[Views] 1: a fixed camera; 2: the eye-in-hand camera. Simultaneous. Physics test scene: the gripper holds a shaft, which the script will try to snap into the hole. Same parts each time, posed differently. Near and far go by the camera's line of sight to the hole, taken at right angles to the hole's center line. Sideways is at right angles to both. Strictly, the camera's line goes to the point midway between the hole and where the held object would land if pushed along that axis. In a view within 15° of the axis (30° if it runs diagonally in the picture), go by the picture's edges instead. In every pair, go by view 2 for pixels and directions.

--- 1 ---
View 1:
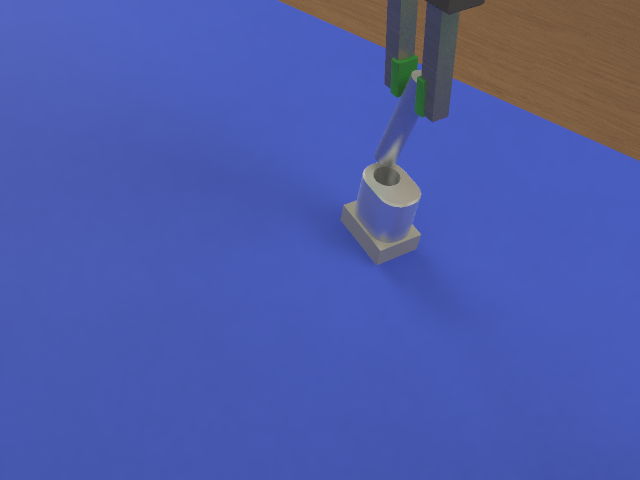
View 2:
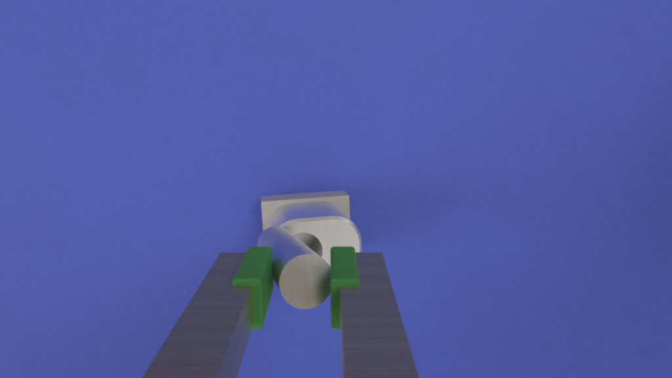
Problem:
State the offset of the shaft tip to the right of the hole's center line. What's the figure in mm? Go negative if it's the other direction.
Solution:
-9.9
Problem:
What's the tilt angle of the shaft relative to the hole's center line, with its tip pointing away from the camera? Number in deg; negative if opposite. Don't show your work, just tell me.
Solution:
+6.2
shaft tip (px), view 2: (275, 244)
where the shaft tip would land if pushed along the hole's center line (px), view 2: (275, 241)
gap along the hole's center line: 3.8 mm

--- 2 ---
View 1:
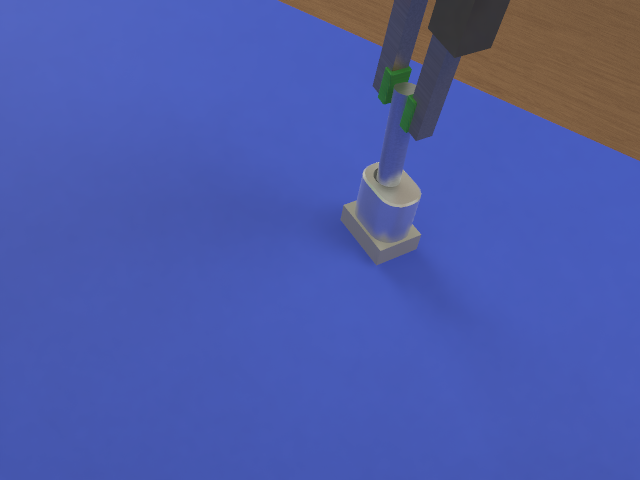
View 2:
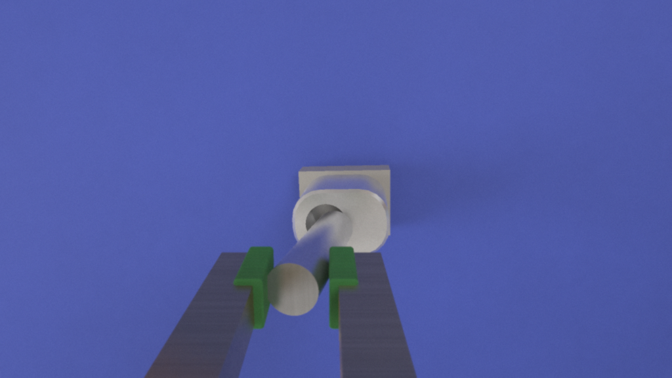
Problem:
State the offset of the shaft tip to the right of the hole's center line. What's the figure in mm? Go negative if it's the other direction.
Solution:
+3.8
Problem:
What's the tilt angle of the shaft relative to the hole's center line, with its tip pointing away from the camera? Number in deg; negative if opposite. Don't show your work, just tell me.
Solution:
+0.7
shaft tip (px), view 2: (334, 228)
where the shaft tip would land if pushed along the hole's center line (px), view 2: (334, 227)
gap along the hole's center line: 1.0 mm

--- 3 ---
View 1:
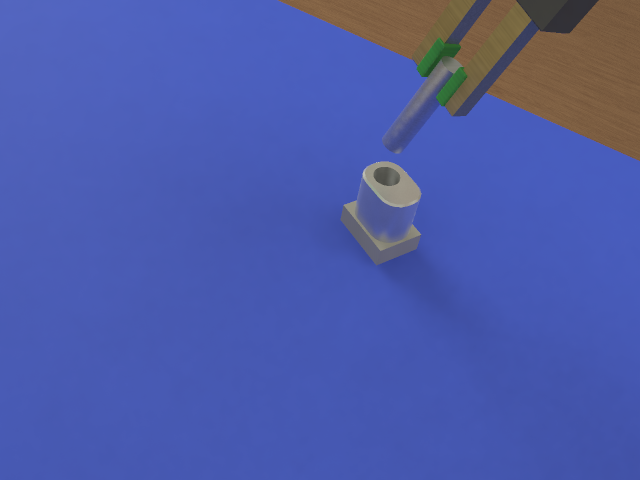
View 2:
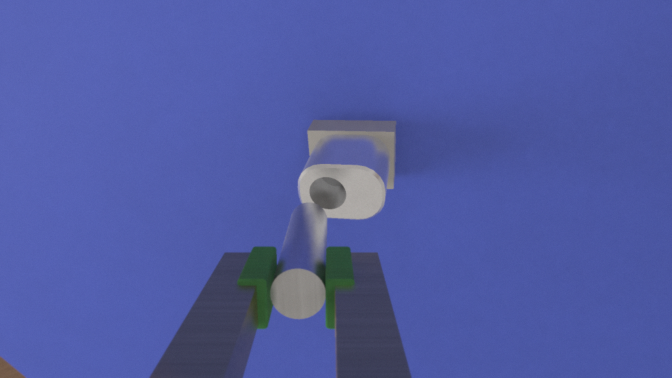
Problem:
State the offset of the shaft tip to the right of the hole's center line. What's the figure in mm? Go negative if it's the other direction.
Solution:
-3.4
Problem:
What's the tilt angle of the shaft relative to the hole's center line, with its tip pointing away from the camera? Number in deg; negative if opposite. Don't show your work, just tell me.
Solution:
+19.1
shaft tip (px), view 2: (309, 219)
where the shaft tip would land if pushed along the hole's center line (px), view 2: (320, 190)
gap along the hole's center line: 22.9 mm

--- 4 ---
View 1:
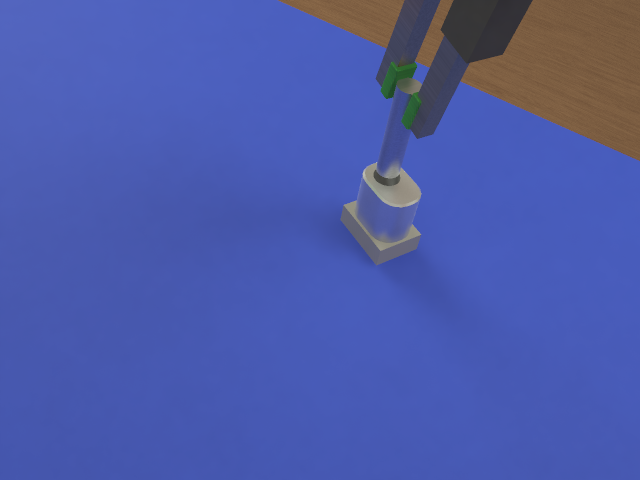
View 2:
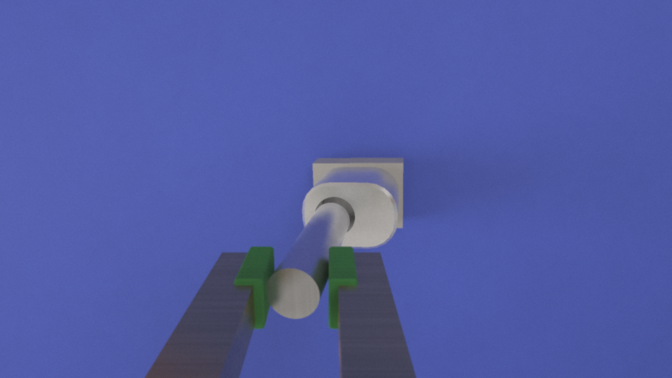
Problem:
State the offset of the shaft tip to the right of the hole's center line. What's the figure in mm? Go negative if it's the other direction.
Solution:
-0.4
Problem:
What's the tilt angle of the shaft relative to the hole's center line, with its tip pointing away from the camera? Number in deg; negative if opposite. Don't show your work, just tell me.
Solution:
0.0
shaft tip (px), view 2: (331, 220)
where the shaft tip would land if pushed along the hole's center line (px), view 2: (333, 216)
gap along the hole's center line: 4.9 mm

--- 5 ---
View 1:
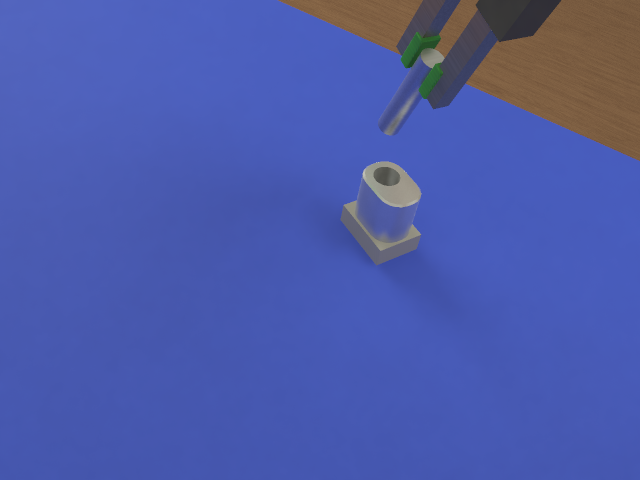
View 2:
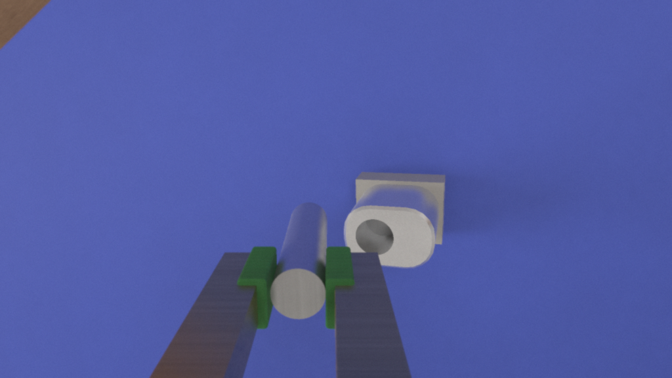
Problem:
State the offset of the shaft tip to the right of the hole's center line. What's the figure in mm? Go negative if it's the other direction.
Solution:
-23.6
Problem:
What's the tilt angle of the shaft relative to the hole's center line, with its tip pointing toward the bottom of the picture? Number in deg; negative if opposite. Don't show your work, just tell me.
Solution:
+3.7
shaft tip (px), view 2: (309, 219)
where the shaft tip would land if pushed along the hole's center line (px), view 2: (322, 205)
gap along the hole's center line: 17.6 mm

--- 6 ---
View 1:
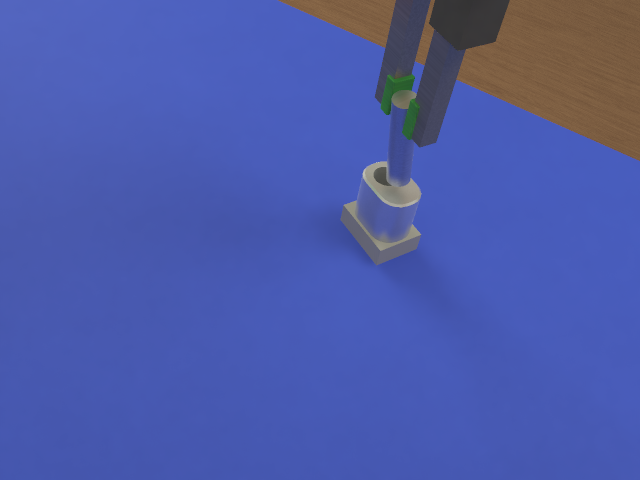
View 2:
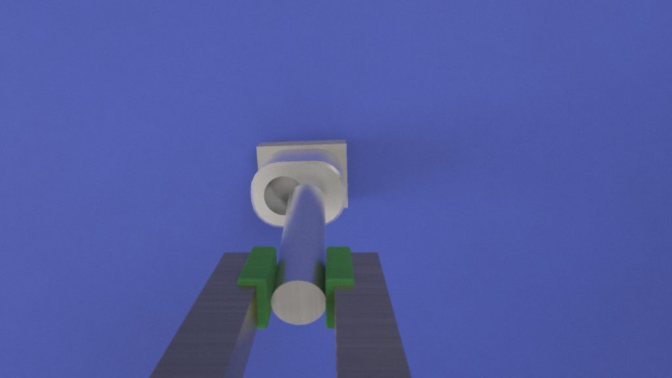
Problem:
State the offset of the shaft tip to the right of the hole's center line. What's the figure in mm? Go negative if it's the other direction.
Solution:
+9.4
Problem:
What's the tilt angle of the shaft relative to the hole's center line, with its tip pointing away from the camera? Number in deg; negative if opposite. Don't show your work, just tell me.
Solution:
-9.4
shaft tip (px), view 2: (306, 200)
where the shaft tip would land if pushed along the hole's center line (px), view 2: (307, 195)
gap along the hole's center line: 7.7 mm
